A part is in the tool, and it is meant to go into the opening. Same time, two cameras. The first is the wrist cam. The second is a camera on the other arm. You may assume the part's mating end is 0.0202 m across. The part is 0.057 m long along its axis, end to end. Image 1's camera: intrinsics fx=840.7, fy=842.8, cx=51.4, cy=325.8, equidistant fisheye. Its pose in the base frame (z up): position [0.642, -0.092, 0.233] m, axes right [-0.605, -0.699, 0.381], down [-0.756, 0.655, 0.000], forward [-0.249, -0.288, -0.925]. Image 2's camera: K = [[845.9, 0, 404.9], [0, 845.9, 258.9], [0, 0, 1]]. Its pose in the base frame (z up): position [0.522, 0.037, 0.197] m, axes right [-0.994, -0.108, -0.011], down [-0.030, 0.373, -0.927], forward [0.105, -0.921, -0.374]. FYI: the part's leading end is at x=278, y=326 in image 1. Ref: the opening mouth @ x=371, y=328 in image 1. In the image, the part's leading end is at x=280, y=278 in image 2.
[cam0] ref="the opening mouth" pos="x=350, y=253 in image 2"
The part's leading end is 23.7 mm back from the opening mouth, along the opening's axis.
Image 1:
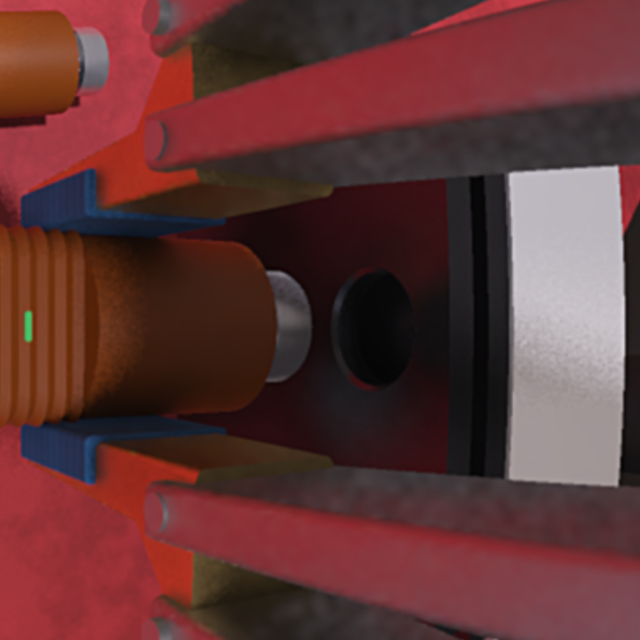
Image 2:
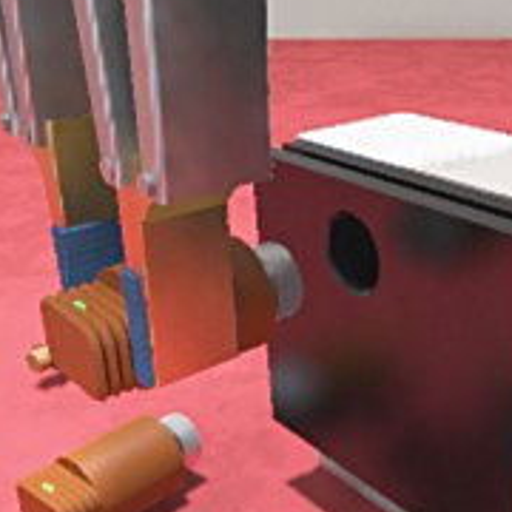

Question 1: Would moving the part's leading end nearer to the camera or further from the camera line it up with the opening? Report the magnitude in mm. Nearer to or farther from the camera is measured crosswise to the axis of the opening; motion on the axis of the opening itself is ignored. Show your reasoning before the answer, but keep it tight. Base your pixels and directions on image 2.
Image 2: tip at x=280, y=278, opening at x=350, y=253
Image 1: tip at x=278, y=326, opening at x=371, y=328
Let g be the gap along the axis, d the offset away from image 2's camera, and s the offset downward in image 2
s ≈ 0.2 mm
In image 2 it looks 19.7 mm out along the axis: 0.81 g + 0.58 d = 19.7
In image 1 it looks -0.5 mm across the axis (down is positive): -0.89 d + 0.45 s = -0.5
Solving: g = 23.8 mm, d = 0.7 mm
Answer: Nearer, 0.7 mm
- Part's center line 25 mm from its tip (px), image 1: x=163, y=326
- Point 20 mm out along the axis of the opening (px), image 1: x=295, y=329
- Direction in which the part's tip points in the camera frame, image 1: [0.92, 0.00, 0.38]
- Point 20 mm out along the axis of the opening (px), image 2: x=293, y=273
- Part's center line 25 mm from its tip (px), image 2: x=197, y=305
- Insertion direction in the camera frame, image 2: [0.73, -0.26, 0.63]
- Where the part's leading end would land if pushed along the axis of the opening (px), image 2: x=349, y=254
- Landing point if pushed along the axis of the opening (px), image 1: x=369, y=326
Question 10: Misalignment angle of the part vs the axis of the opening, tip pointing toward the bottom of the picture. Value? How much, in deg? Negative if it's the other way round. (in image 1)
0
